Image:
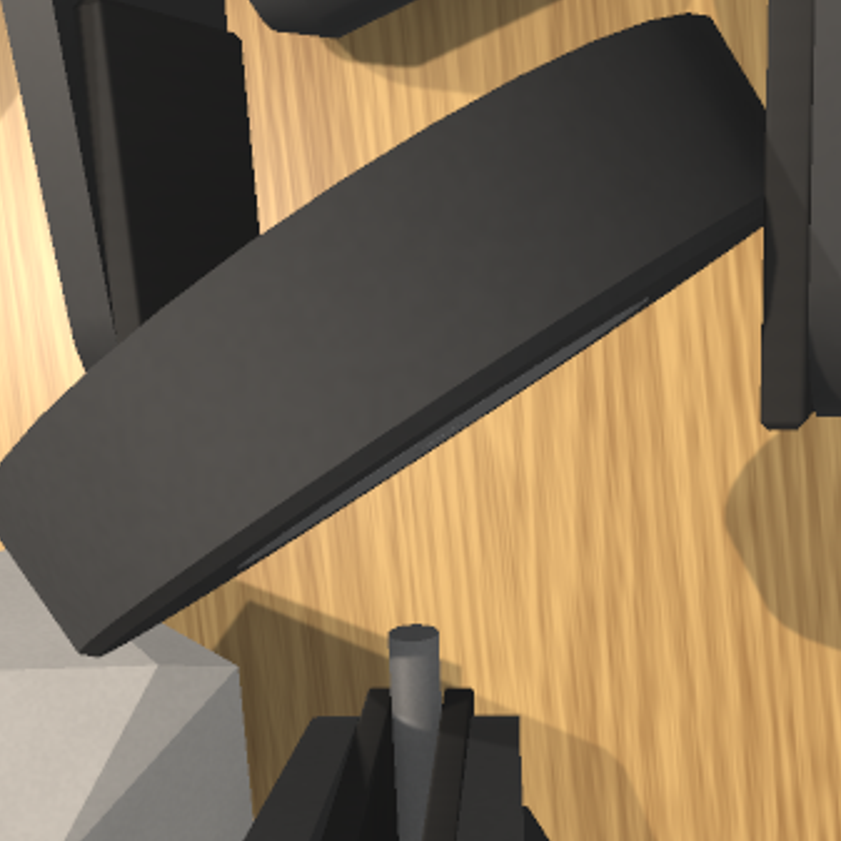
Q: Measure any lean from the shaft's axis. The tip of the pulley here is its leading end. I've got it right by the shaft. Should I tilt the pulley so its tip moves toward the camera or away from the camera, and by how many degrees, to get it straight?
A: Tip away from the camera, 12°

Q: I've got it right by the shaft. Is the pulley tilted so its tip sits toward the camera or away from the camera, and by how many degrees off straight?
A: Tip toward the camera, 12°

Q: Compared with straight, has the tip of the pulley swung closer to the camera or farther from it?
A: closer

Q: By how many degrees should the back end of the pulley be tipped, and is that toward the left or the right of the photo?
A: 31°, toward the right.

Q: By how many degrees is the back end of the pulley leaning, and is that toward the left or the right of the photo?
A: 31°, toward the left.

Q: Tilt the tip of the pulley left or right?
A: Left

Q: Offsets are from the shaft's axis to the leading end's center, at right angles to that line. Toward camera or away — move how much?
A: 3.3 mm away from the camera.

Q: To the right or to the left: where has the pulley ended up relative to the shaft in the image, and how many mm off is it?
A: To the right, 2.5 mm

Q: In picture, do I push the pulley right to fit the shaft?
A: No
